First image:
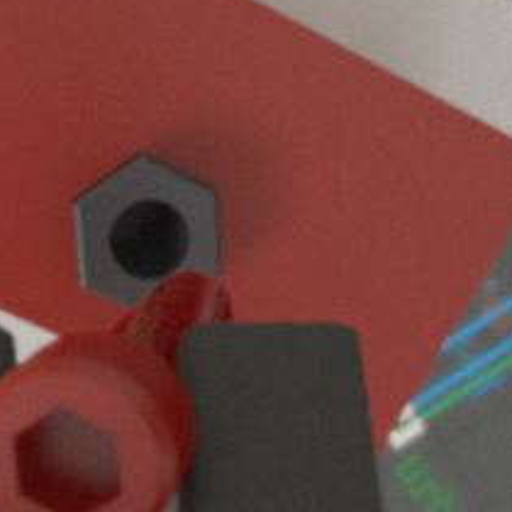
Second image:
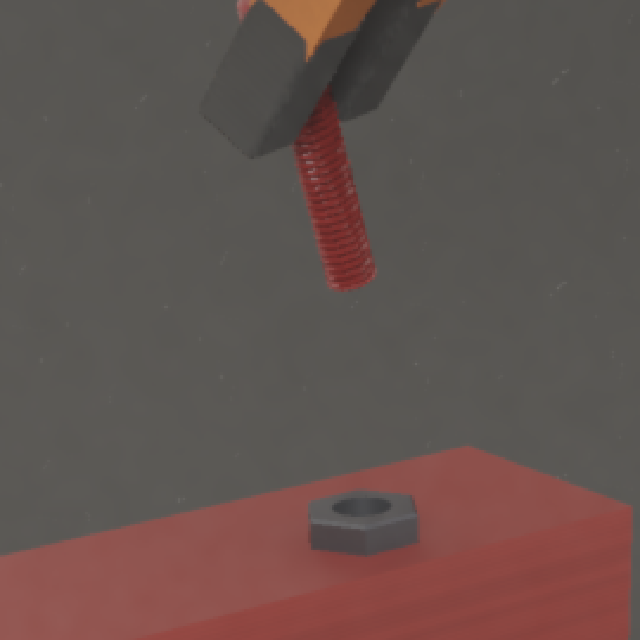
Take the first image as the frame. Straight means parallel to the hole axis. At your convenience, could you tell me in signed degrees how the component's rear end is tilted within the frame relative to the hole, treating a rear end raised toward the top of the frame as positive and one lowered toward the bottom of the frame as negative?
+2°

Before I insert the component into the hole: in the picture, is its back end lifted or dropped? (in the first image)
Lifted

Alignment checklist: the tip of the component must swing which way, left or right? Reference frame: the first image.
left

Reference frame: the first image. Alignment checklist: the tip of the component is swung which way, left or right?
right
